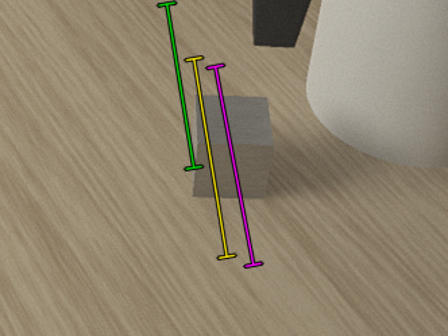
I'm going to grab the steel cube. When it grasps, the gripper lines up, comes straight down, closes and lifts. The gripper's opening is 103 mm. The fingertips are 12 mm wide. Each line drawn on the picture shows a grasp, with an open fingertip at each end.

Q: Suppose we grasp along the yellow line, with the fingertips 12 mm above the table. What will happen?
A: It's held firmly, and lifts cleanly.
